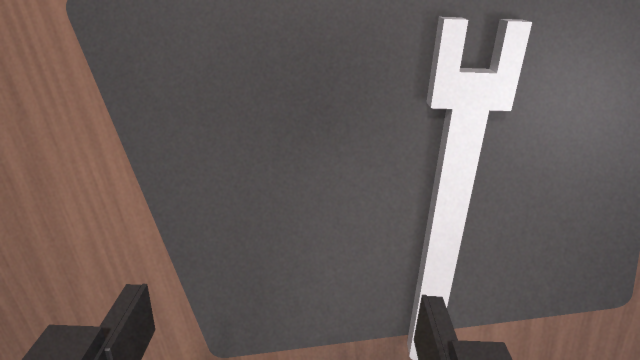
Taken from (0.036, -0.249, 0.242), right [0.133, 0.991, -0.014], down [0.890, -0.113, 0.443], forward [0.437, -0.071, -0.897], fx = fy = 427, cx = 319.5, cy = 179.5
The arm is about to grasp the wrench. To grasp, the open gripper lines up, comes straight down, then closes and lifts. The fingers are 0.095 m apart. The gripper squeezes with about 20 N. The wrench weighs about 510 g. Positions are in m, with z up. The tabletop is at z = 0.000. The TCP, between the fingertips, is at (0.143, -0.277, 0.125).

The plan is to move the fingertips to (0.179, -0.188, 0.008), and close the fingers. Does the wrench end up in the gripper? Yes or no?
Yes
